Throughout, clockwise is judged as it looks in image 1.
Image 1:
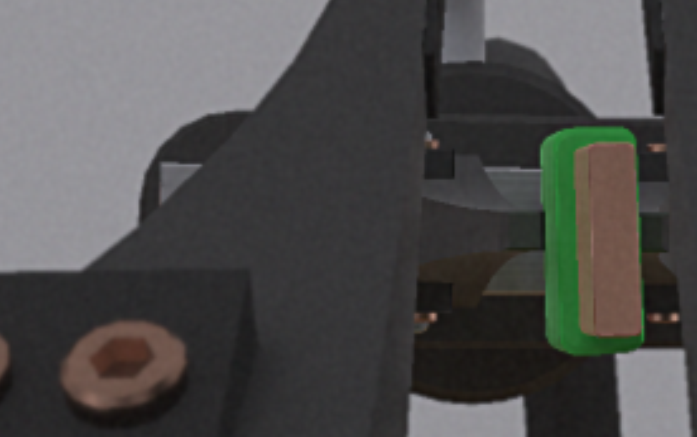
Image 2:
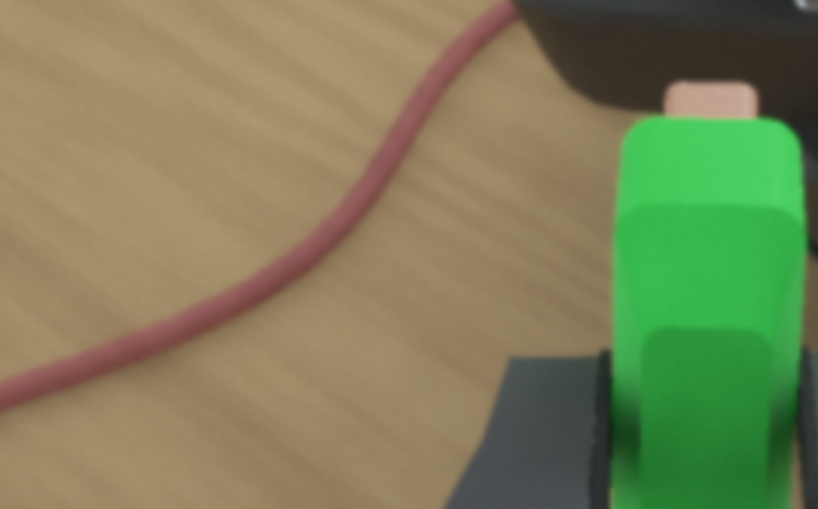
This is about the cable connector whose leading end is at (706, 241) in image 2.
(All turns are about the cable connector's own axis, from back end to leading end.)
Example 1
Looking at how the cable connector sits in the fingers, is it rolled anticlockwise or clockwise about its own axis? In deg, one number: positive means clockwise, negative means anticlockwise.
-2

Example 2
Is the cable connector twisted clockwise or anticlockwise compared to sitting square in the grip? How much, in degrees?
2° anticlockwise

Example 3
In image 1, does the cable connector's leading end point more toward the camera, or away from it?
toward
